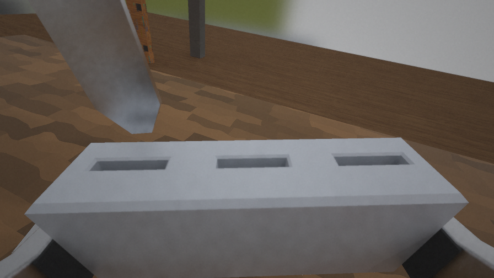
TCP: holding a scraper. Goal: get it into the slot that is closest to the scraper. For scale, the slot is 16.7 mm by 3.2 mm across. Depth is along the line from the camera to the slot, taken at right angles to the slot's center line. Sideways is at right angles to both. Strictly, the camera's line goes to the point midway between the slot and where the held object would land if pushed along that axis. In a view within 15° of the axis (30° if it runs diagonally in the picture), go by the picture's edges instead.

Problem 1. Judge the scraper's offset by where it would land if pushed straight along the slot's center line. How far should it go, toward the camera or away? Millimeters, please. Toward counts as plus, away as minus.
+8.1 mm
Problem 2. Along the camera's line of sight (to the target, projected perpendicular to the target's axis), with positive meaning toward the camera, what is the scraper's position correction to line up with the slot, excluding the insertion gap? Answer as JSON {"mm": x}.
{"mm": 8.1}
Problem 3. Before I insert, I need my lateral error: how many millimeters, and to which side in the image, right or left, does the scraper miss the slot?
5.2 mm, right
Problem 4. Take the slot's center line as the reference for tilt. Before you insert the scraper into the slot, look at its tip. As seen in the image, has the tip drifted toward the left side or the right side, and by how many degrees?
The right side, 4.4 degrees
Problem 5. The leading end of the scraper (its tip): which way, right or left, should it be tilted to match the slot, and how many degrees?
Left, 4.4°
